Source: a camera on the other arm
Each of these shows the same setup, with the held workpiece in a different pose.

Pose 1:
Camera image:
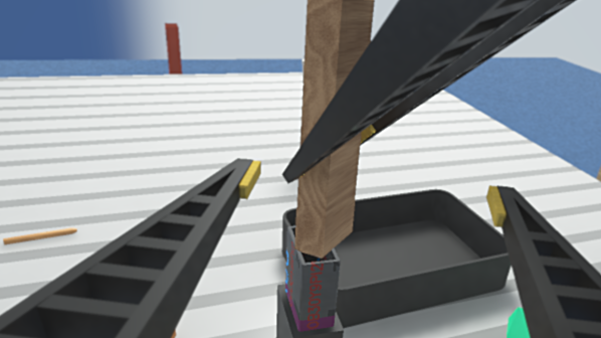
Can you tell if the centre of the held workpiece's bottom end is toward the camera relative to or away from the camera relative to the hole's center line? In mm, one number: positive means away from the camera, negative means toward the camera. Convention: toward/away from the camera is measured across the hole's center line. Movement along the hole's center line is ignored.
-16.5

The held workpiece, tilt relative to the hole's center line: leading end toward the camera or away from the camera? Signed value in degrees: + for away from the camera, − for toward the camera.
-6

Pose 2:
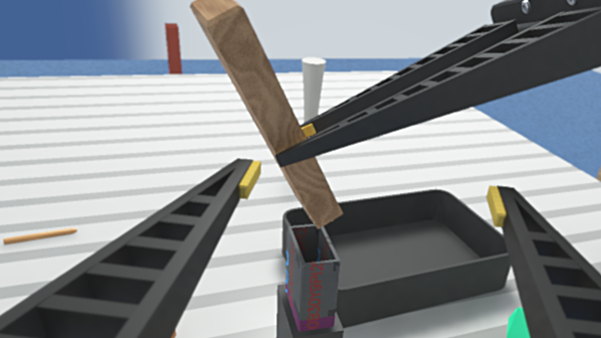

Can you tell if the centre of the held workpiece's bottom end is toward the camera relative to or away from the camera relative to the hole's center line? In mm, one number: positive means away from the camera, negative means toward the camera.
2.5

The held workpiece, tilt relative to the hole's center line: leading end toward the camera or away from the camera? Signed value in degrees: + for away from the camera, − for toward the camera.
15

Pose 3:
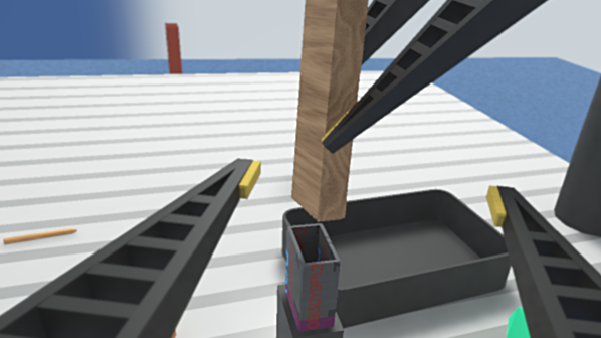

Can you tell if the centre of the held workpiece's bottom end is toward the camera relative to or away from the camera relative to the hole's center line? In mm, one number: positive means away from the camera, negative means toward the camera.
-3.6

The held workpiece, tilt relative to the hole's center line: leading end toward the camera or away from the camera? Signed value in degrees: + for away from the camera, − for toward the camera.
-9

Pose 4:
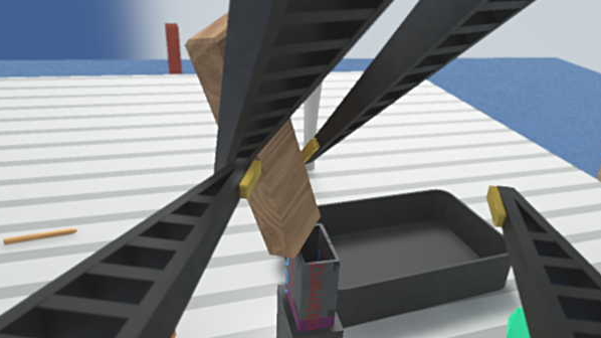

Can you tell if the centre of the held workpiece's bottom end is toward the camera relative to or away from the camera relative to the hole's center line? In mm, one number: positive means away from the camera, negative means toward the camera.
-3.7

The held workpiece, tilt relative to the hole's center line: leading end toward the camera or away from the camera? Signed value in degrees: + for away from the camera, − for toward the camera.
8

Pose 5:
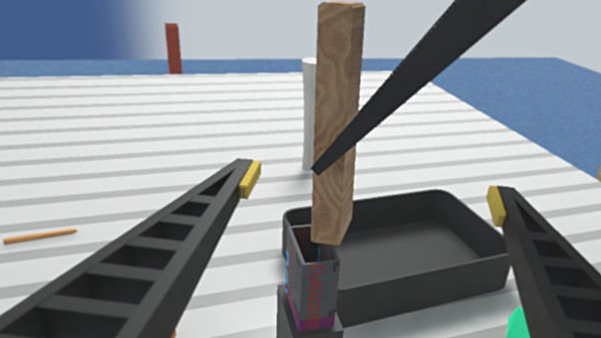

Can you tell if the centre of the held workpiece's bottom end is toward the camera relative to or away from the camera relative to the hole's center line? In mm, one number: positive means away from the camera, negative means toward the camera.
-0.8

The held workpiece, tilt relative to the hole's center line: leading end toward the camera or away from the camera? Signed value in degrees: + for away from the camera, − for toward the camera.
-6

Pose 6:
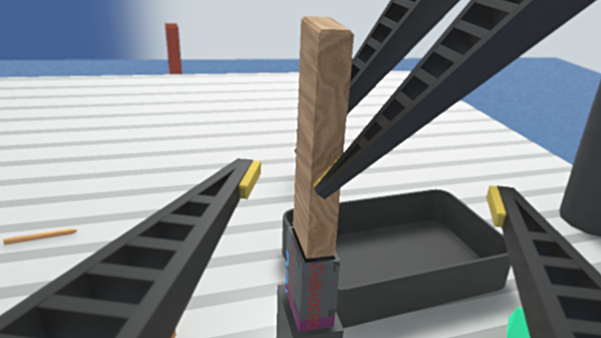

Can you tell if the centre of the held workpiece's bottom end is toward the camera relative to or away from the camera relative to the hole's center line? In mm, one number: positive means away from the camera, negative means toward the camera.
0.0

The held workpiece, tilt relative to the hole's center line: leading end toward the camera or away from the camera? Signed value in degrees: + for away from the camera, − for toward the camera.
0

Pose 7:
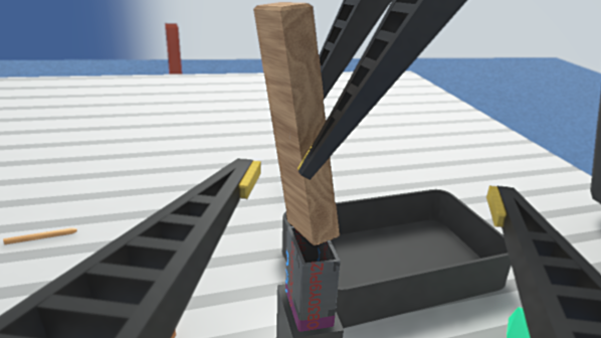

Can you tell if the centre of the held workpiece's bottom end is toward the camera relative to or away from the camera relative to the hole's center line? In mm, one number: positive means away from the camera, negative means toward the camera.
0.2

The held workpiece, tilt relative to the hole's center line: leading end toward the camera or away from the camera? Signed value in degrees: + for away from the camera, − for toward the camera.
-4

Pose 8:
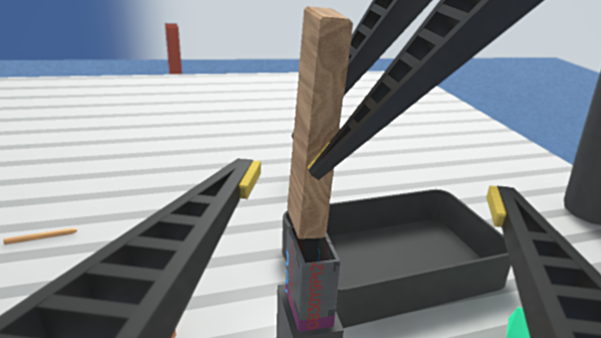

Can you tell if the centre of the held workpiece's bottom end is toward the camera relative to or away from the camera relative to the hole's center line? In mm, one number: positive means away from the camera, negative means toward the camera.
11.4

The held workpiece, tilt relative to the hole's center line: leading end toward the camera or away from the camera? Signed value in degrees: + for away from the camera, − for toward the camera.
-1
